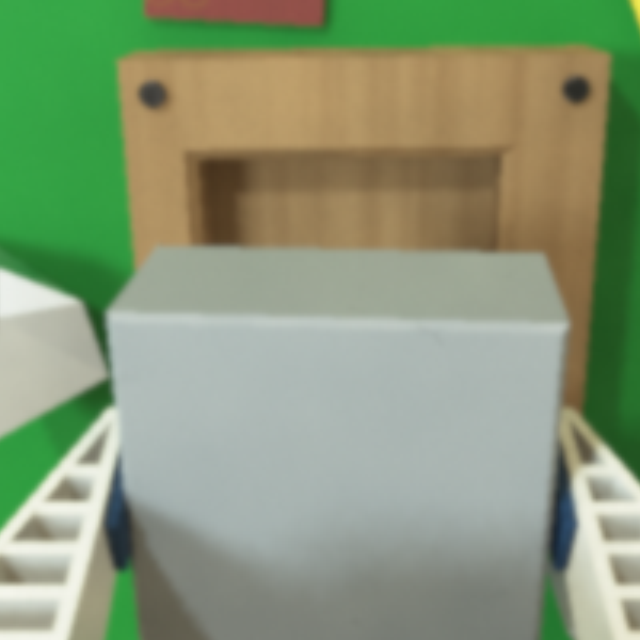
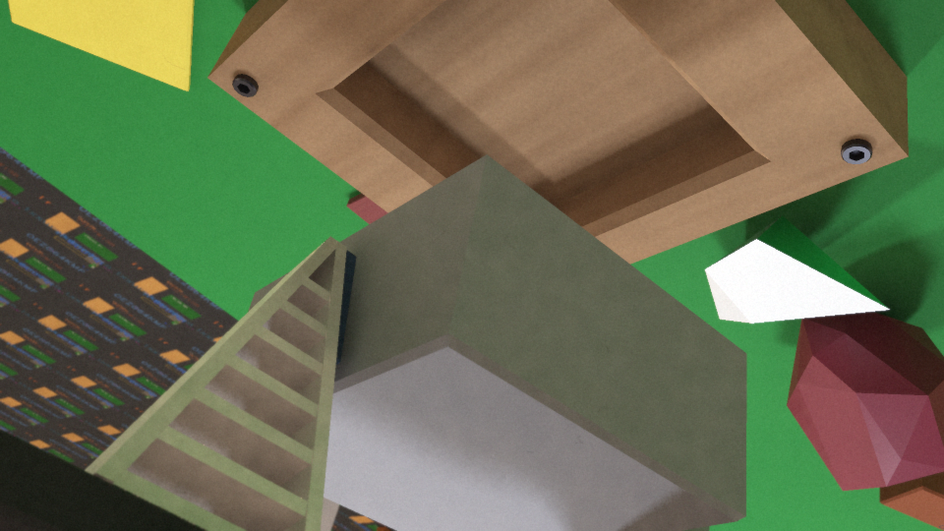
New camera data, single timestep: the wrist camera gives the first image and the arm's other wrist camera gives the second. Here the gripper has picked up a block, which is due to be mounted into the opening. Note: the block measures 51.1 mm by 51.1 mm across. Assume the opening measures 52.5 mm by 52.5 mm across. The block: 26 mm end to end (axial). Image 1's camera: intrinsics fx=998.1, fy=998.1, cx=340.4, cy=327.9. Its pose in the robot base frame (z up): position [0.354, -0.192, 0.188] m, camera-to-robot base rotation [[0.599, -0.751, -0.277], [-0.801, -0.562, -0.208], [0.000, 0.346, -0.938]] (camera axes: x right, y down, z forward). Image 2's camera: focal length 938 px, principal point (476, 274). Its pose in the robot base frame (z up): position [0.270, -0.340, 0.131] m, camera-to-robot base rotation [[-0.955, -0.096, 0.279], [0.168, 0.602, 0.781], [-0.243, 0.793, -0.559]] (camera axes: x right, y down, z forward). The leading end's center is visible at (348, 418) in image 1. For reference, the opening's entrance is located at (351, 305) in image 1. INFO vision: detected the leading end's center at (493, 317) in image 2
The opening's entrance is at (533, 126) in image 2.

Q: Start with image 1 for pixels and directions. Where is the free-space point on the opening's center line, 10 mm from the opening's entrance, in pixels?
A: (352, 324)
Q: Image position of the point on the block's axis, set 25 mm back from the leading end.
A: (335, 516)
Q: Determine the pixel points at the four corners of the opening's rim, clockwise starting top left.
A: (196, 161), (504, 157), (491, 435), (213, 438)
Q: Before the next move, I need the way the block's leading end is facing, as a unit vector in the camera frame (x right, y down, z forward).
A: [0.07, -0.39, 0.92]
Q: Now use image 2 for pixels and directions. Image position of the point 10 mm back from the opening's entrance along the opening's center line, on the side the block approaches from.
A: (520, 168)
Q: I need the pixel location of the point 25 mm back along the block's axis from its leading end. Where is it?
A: (464, 477)
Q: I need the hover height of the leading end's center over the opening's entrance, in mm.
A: 41 mm
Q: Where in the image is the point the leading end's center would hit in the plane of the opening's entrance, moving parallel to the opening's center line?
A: (549, 121)
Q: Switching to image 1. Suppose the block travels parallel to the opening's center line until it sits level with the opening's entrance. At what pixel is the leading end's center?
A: (346, 321)
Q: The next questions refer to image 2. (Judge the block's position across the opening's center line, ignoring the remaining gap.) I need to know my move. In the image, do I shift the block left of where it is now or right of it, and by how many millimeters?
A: Left of it, 2 mm
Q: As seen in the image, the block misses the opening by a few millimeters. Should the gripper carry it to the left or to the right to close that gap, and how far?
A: To the left, 2 mm
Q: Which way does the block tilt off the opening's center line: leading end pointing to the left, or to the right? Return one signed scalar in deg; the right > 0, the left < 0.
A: -4.7
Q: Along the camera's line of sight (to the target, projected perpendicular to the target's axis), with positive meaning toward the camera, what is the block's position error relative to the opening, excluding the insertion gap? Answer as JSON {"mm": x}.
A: {"mm": 2}
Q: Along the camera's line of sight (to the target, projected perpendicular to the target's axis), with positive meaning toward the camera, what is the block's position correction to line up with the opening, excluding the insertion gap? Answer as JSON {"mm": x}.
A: {"mm": -2}
